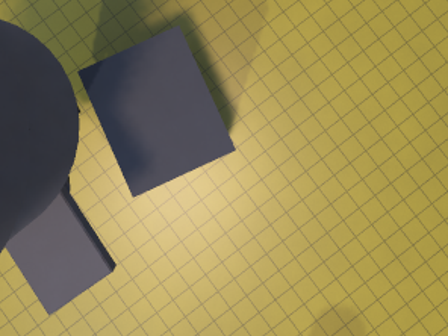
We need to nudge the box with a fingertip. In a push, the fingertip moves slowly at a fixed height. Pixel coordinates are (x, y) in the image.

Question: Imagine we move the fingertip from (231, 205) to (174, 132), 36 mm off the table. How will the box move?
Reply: It slides along with almost no turn.
